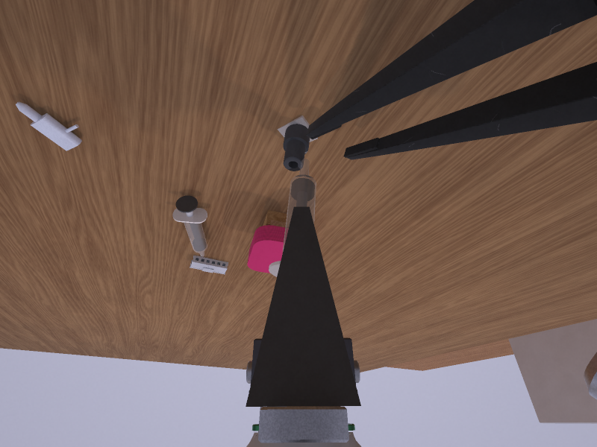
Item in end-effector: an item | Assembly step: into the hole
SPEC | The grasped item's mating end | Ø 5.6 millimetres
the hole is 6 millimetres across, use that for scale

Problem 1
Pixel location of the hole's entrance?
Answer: [293, 164]

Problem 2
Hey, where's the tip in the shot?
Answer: [305, 161]

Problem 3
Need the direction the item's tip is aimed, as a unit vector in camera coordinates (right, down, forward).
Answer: [0.07, -0.83, 0.55]

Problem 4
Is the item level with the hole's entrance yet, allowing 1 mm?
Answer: Yes

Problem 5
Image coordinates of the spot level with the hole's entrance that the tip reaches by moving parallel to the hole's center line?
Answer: [305, 161]

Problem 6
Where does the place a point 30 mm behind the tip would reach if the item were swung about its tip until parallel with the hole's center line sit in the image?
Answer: [300, 203]

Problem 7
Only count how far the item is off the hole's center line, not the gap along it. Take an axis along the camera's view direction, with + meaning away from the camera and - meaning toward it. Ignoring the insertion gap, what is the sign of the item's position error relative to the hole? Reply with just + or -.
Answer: -

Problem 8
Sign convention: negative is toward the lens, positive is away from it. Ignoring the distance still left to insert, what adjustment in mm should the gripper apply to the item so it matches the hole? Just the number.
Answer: 4.2

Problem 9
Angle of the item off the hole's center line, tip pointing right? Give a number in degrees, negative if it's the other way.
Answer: -1

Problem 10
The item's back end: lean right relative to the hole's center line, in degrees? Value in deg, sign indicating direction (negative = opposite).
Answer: 1

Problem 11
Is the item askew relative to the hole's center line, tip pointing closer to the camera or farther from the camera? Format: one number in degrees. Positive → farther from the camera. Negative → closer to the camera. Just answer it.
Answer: 2

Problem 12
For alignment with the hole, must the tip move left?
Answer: Yes

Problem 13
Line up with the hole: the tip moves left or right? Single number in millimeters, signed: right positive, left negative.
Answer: -6.8

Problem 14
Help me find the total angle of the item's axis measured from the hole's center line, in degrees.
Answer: 2°
